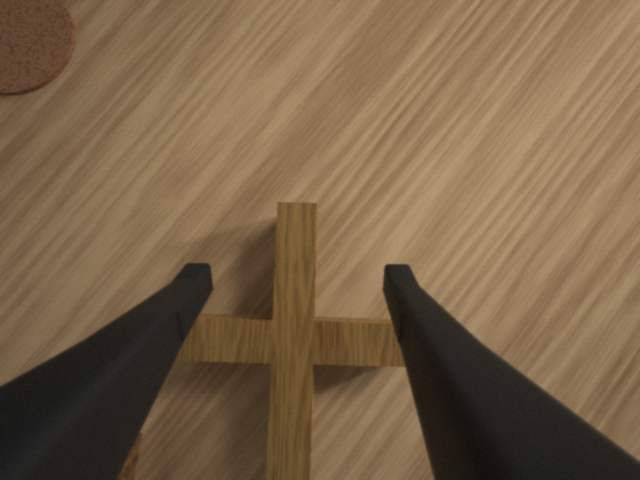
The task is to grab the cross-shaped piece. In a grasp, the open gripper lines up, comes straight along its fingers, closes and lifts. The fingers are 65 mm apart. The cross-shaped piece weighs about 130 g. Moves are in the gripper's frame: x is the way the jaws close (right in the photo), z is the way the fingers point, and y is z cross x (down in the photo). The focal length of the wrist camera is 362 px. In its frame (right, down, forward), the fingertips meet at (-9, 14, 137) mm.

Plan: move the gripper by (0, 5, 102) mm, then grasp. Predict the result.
It's held firmly, and lifts cleanly.
